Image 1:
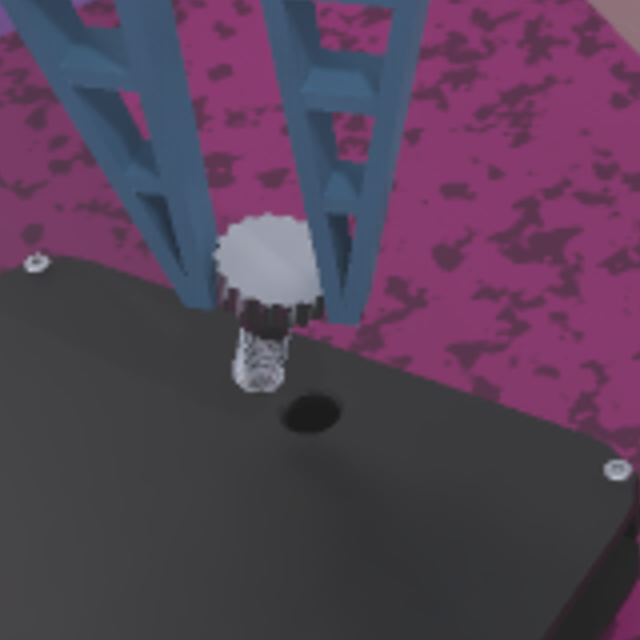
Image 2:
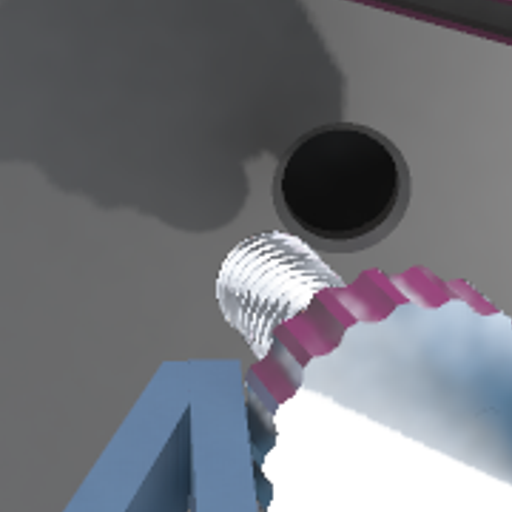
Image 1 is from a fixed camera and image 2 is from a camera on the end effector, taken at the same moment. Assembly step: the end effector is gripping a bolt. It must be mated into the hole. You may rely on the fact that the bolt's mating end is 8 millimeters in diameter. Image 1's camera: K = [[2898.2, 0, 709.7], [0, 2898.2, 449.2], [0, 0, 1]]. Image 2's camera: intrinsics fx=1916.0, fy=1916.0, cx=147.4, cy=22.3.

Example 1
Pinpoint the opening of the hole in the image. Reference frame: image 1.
[311, 410]

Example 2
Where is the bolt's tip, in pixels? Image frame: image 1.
[258, 376]

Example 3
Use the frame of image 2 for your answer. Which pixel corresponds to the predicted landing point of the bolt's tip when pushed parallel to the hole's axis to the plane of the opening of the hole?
[258, 229]

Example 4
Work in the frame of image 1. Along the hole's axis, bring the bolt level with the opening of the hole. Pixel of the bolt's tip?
[267, 420]

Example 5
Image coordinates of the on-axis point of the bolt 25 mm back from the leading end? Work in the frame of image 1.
[276, 270]

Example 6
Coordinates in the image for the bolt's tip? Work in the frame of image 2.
[266, 280]

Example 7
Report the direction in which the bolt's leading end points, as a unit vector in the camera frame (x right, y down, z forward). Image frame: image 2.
[-0.27, -0.24, 0.93]

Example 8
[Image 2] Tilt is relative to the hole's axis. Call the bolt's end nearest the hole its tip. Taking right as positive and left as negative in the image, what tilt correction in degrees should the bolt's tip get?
15°

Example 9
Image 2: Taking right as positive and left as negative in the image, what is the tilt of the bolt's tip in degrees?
-15°

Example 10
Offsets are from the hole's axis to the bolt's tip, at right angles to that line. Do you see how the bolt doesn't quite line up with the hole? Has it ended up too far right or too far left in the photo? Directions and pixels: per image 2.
It's ended up too far left.

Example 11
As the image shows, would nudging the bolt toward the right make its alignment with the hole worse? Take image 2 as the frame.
No

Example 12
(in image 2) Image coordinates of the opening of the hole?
[341, 188]

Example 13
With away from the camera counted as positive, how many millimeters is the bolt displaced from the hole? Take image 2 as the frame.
1.8 mm

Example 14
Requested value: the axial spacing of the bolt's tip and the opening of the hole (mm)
10.3 mm

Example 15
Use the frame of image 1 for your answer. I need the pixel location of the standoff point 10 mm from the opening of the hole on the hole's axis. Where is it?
[302, 367]

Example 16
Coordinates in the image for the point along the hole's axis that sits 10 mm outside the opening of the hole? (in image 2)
[355, 236]
